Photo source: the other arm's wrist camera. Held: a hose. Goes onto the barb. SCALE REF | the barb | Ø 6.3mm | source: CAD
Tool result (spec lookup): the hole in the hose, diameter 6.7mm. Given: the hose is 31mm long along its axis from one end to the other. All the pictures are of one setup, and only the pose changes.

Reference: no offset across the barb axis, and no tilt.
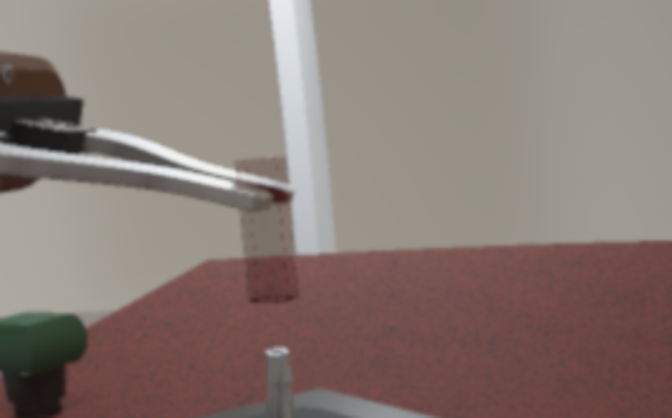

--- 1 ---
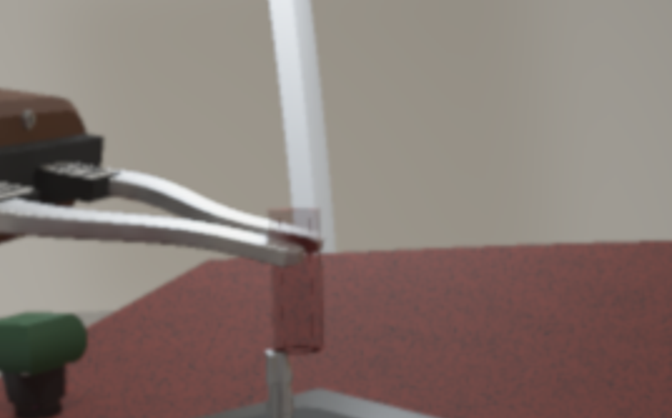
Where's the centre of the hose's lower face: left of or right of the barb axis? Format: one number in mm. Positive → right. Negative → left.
+4.9

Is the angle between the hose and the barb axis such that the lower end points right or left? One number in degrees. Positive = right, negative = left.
-2

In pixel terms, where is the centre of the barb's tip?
[277, 351]

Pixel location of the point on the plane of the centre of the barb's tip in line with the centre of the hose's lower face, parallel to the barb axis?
[298, 351]

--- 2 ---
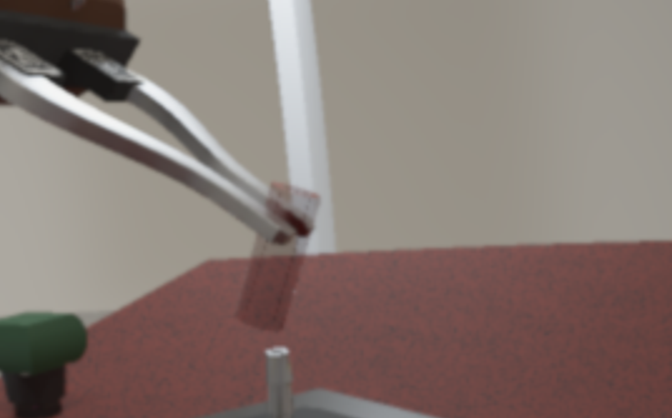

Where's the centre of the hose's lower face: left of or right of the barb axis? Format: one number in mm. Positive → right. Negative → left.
-3.8

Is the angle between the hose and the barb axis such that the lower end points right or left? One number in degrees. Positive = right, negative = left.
-21

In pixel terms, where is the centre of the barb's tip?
[277, 351]

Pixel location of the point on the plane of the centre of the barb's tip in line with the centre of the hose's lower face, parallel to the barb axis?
[260, 350]

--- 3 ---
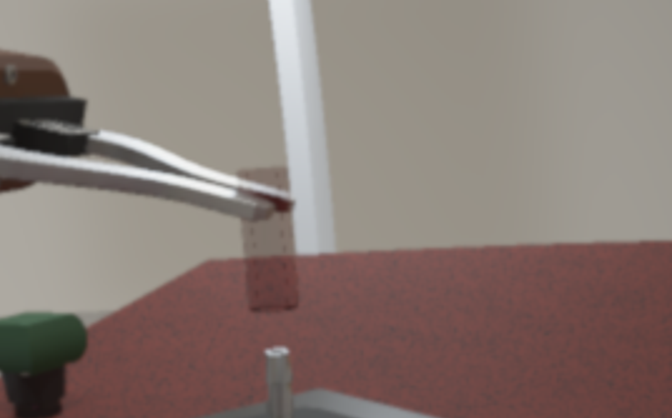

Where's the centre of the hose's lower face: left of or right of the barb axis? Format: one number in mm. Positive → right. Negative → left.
-0.1

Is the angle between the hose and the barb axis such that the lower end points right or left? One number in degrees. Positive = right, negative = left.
0

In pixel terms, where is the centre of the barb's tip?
[277, 351]

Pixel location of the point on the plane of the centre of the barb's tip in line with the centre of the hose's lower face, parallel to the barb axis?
[276, 351]

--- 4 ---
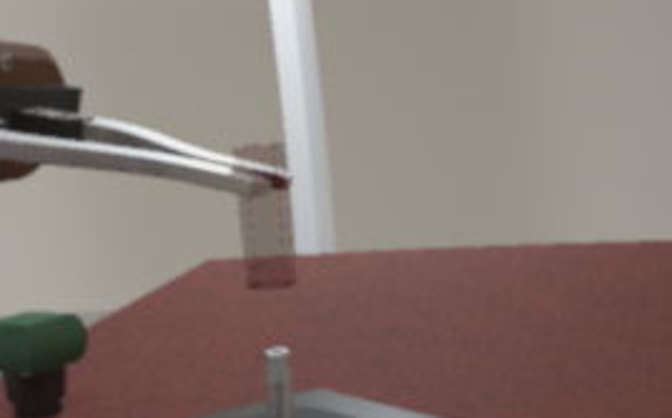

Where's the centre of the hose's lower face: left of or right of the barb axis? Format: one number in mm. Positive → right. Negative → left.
-0.1

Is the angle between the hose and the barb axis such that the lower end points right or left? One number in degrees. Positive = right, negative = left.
0

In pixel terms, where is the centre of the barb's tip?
[277, 351]

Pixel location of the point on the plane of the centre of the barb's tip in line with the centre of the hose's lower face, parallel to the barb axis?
[276, 351]
